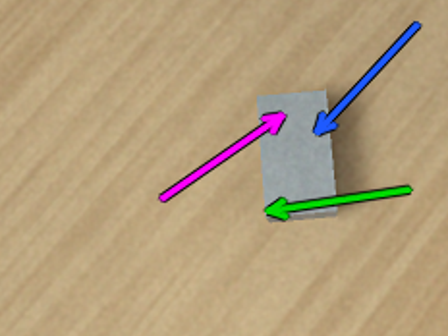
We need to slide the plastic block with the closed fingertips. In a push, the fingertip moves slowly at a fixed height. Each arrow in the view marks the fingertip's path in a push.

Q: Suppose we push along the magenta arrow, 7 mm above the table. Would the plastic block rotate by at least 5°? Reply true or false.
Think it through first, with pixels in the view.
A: The push goes from [162, 198] to [281, 116].
In the view, it goes mostly right.
The center of mass is at [297, 157].
The push's line passes above the center of mass.
Pushing right, above the center of mass, turns it clockwise.
Answer: true
